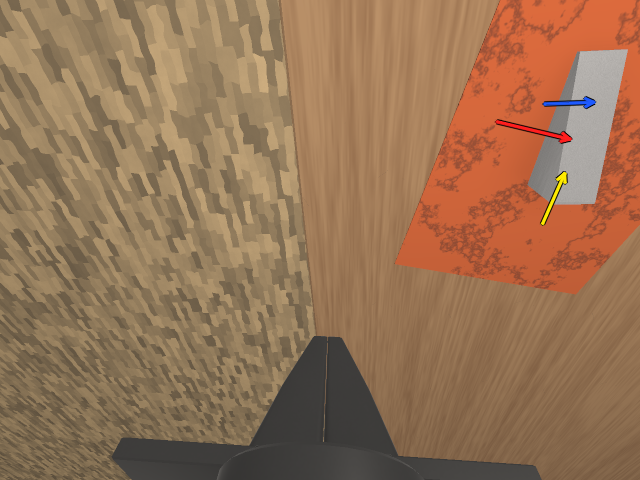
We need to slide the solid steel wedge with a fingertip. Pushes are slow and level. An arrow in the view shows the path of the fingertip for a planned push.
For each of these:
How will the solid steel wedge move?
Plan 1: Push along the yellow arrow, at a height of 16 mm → It slides along with almost no turn.
